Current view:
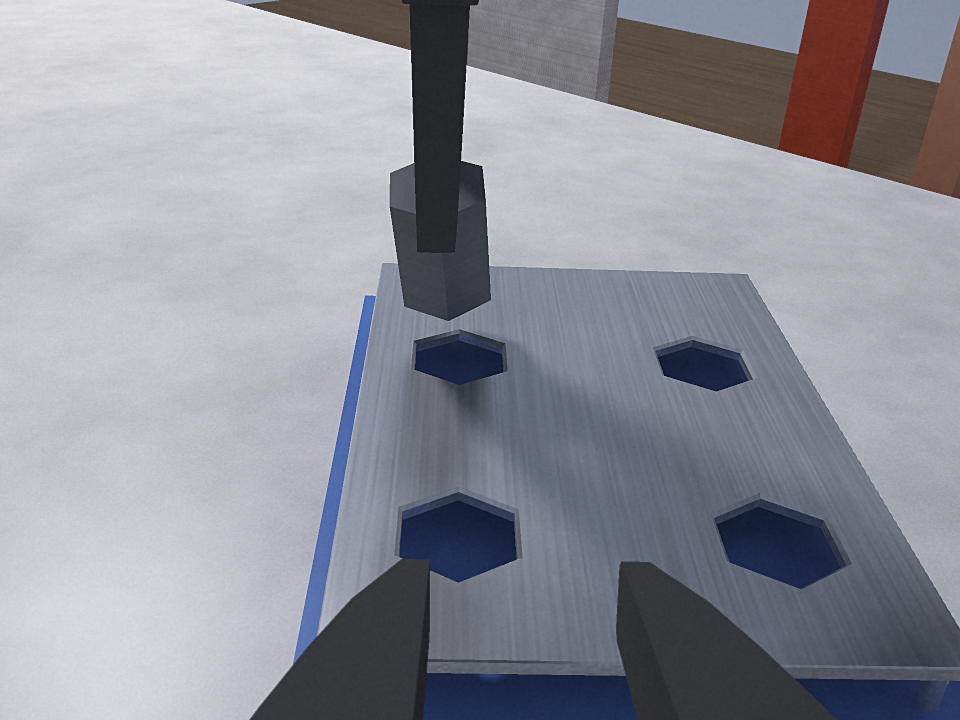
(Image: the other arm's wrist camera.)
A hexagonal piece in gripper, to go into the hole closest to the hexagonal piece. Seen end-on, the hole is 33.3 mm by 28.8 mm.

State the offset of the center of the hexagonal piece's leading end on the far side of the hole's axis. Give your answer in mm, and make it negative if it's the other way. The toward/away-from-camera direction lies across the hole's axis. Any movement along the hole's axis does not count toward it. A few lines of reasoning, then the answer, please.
Leading end at (446, 286), hole at (459, 355)
Gap along the axis ≈ 16.6 mm
Pushed straight in, it lands at (445, 330)
Its miss has a component of 25.1 px away from the camera
Scale that way ≈ 1.5 px/mm
Offset = 25.1 / 1.5 = 16.7 mm
Answer: +16.7

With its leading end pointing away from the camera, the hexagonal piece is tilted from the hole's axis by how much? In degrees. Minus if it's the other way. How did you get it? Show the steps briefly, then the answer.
If it were straight, the hexagonal piece would be seen about 63° from end-on
It's seen about 47° from end-on
Its rear end leans 63 - 47 = 16° toward the camera, so its leading end points away from the camera
Answer: +16

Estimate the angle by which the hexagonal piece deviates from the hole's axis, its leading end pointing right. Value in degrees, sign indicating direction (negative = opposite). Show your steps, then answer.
Leading end at (446, 286)
10 mm back along its center line: (444, 263)
If it were straight, that would be at (447, 259)
The difference has a component of 2.7 px left
At about 3.07 px/mm, that's 2.7 / 3.07 = 0.9 mm
Its rear end leans asin(0.9 / 10) = 5° that way, so its leading end points right
Answer: +5

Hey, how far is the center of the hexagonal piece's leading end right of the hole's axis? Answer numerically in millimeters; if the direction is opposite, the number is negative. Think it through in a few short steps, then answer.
Leading end at (446, 286), hole at (459, 355)
Gap along the axis ≈ 16.6 mm
Pushed straight in, it lands at (445, 330)
Its miss has a component of 14.5 px left
Scale that way ≈ 2.99 px/mm
Offset = 14.5 / 2.99 = 4.8 mm
Answer: -4.8

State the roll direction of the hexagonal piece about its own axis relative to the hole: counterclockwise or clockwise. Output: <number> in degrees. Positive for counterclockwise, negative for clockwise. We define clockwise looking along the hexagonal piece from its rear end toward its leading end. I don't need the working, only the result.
+2

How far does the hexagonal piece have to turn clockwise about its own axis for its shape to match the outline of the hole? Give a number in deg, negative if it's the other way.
+2
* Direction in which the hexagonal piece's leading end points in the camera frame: [0.05, 0.68, 0.74]
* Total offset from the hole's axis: 17.5 mm
